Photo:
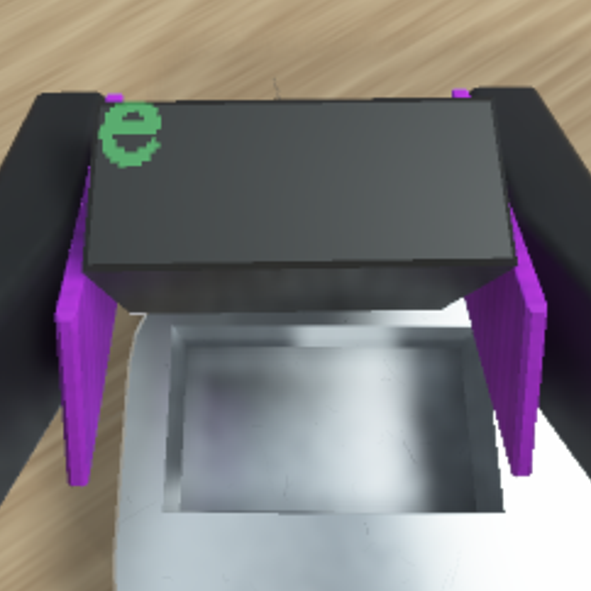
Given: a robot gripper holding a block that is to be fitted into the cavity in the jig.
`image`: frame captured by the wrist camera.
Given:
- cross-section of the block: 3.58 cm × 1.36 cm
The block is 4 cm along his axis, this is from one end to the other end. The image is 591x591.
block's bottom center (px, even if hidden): [285, 247]
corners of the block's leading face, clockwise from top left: [142, 192], [425, 188], [436, 305], [136, 309]
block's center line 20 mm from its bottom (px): [290, 218]
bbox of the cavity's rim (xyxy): [162, 325, 505, 514]

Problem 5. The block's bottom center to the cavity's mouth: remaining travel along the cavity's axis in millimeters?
Unclear from nearly end-on: probably 19 to 35 mm. A look from the side would help.
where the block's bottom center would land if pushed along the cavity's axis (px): [286, 285]

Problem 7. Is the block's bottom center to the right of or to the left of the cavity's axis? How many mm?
6 mm left

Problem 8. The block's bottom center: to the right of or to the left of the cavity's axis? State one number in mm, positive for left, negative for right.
6

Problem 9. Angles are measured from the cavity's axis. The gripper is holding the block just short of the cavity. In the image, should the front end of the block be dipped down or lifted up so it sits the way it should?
down

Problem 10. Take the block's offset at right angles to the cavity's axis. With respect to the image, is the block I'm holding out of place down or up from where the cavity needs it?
up

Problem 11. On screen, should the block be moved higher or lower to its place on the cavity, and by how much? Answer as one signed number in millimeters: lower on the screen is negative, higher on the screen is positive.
-15 mm
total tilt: 4 degrees
